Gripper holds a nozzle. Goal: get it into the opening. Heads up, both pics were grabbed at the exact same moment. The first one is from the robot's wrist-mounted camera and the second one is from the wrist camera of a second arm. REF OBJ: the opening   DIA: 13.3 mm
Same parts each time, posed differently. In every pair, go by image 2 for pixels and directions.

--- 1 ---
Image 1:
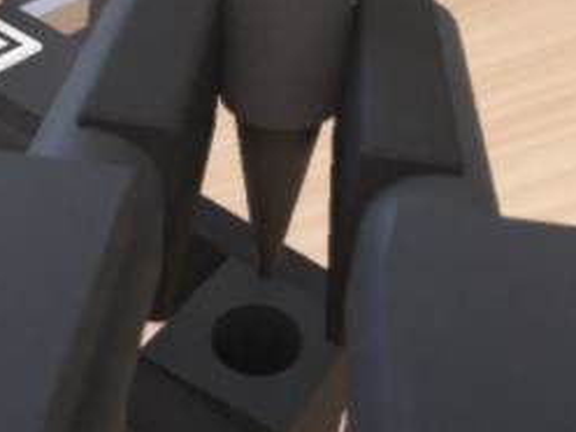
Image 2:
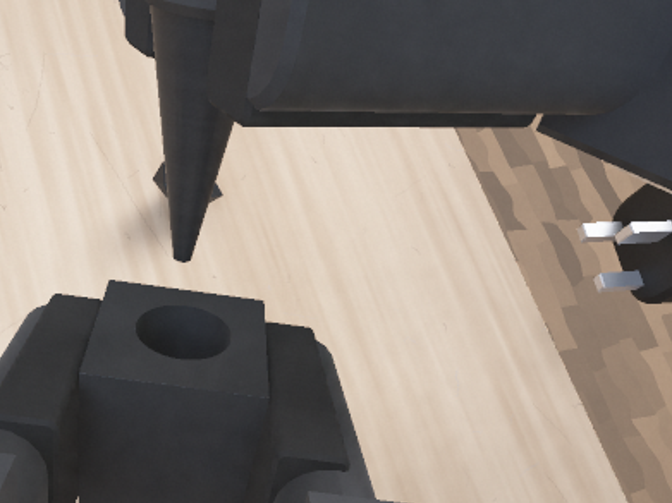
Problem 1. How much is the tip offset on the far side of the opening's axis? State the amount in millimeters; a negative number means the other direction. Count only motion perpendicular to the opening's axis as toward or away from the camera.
-0.7
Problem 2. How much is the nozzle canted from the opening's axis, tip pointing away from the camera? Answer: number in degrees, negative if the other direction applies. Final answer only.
2
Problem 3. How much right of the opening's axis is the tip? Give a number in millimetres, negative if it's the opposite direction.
-1.4

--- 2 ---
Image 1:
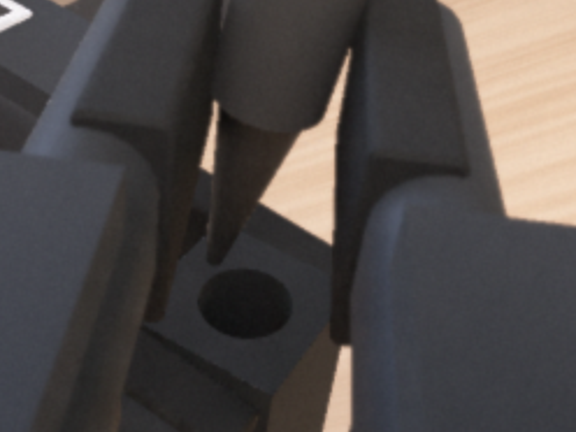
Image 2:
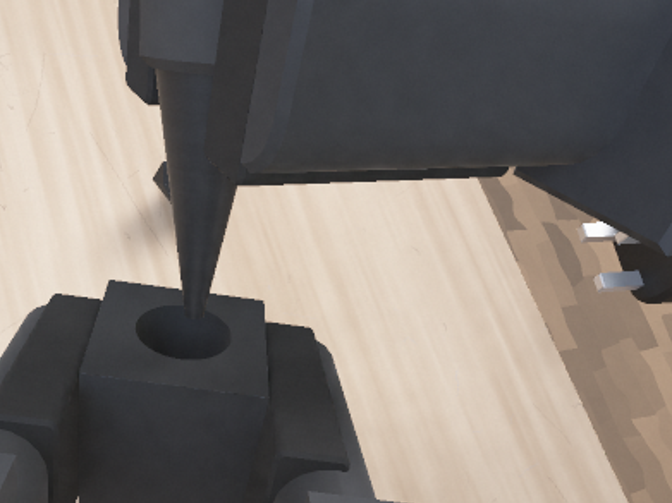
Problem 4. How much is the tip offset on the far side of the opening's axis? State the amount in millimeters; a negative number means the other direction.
-5.1
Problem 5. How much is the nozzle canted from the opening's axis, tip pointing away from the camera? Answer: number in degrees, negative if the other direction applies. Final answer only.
-8
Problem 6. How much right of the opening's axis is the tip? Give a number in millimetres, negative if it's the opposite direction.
1.1

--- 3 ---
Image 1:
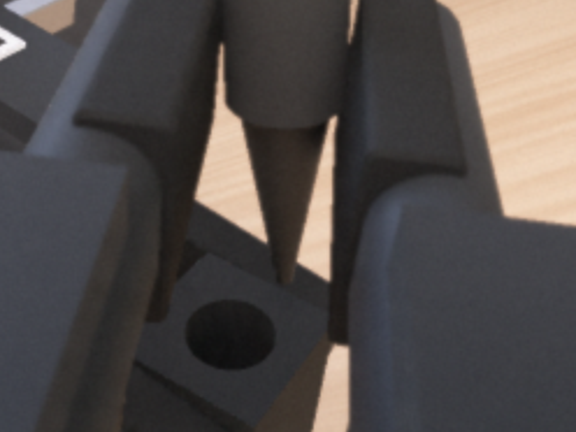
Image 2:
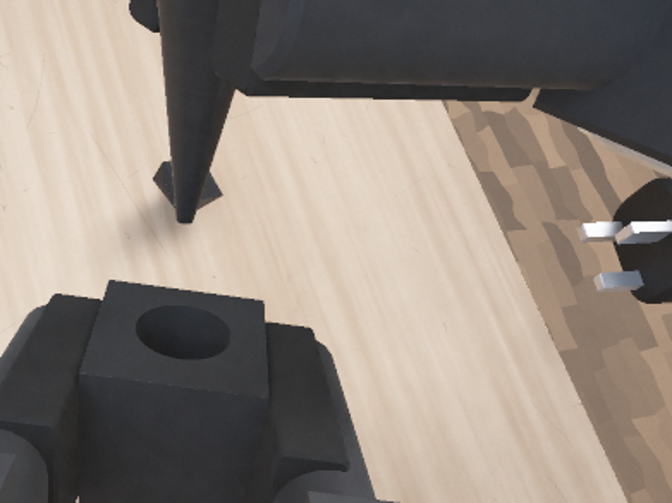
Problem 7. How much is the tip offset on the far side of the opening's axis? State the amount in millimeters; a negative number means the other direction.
6.2
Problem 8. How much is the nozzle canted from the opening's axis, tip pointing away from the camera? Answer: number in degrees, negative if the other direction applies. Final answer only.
7
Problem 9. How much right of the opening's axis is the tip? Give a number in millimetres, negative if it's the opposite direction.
-1.7

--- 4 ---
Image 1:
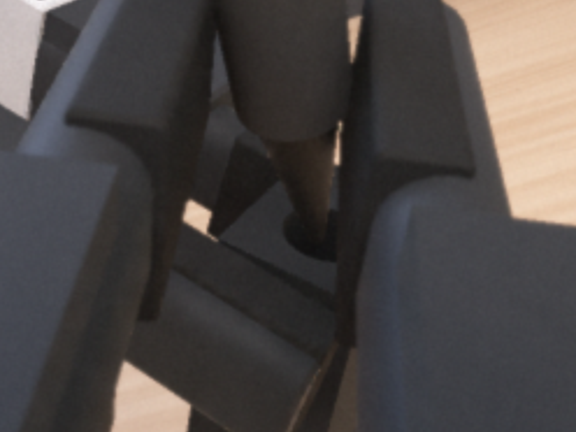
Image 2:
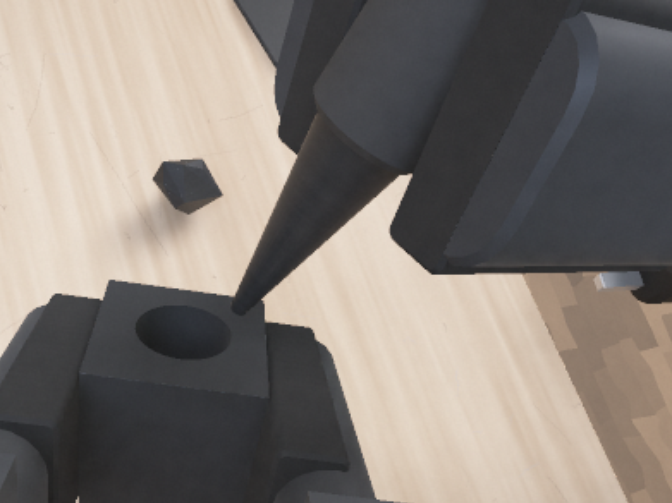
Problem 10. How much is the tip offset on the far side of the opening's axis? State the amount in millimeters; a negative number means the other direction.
1.5
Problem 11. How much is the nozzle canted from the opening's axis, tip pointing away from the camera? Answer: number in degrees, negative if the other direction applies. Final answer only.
7
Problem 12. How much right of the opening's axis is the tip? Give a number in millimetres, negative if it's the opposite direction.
6.8

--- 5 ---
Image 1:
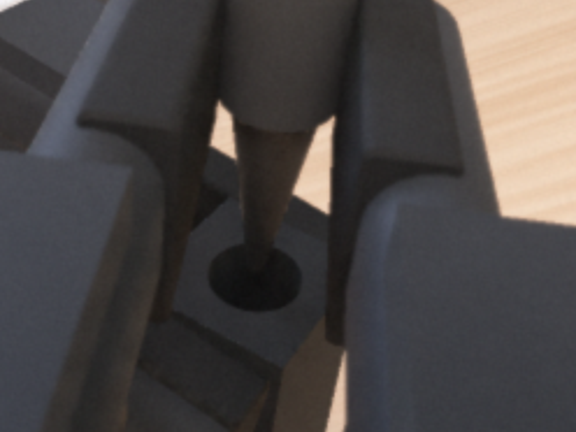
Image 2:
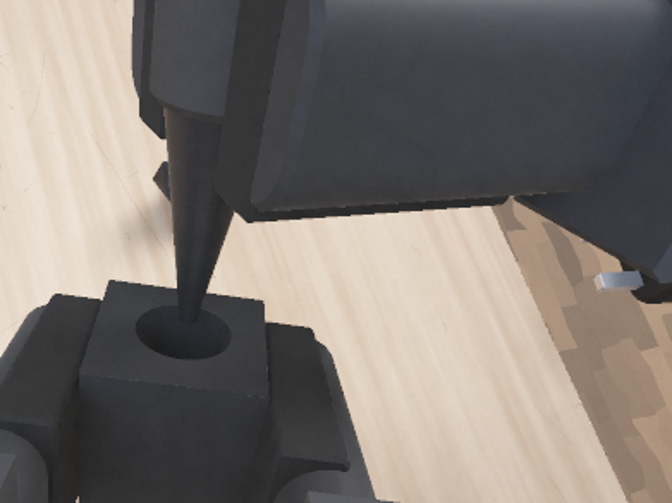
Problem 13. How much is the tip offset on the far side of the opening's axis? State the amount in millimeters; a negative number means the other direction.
0.0
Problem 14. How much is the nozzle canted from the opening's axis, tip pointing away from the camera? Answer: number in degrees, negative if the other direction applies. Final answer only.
0
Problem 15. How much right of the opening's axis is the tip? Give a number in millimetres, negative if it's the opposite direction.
0.3
